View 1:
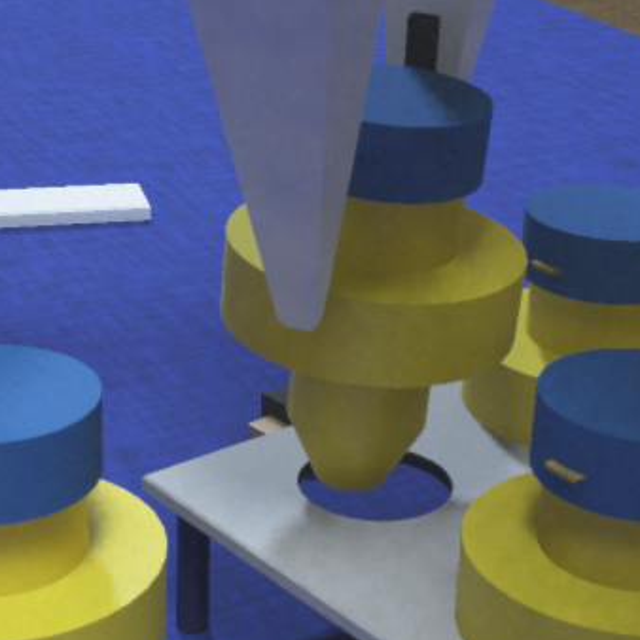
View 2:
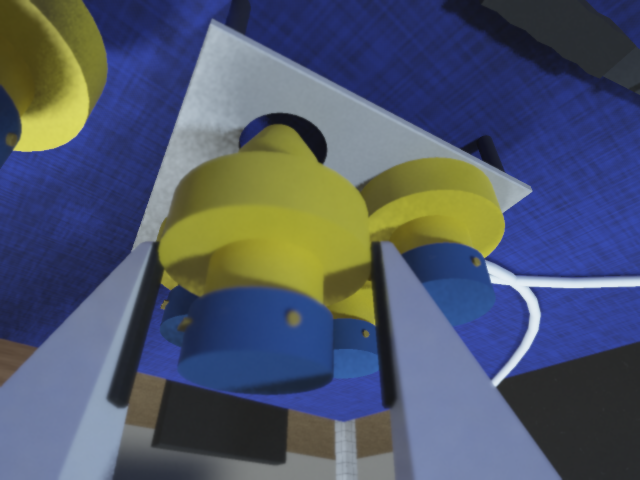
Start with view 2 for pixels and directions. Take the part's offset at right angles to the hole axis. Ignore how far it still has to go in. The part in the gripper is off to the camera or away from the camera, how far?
To the camera, 3.8 mm.
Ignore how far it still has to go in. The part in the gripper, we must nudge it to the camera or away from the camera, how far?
Away from the camera, 3.8 mm.
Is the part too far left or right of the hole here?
left
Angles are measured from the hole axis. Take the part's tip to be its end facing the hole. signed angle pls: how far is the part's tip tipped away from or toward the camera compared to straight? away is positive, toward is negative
-4°
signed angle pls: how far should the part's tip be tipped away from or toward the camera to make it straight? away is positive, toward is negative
+4°
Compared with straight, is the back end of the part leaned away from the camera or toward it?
Away from the camera
